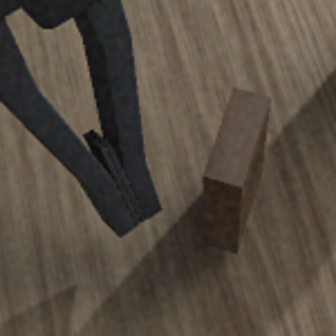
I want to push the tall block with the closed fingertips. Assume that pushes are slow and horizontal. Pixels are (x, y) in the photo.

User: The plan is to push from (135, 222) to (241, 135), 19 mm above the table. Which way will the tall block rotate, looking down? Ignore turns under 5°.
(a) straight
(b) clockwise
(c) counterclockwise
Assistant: b
